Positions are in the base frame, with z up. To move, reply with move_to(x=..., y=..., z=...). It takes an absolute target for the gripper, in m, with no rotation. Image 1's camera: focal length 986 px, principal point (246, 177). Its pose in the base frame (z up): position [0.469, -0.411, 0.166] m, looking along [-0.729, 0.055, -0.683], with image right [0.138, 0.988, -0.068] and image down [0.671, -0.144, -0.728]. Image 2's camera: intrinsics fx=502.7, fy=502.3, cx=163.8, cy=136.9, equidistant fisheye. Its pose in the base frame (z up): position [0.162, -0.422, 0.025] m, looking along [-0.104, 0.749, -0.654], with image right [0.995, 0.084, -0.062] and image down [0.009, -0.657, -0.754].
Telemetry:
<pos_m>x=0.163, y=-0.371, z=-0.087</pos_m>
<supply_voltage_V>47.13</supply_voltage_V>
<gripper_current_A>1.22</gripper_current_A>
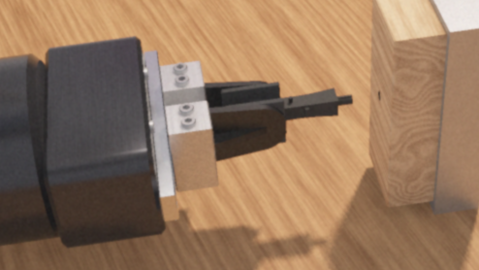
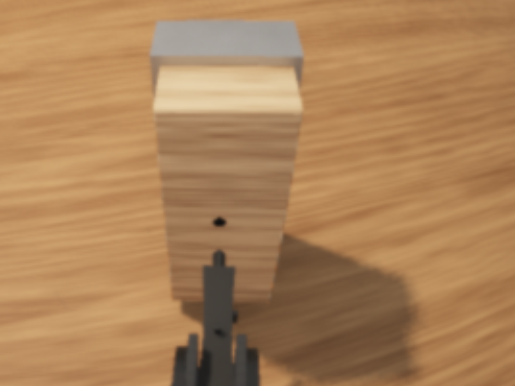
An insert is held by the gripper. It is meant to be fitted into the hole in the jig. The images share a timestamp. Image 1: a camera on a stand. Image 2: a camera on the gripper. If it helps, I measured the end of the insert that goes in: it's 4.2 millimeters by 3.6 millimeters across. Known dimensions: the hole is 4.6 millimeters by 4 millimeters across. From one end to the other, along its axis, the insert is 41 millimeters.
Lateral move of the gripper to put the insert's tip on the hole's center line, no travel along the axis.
move_to(x=0.163, y=-0.371, z=-0.087)
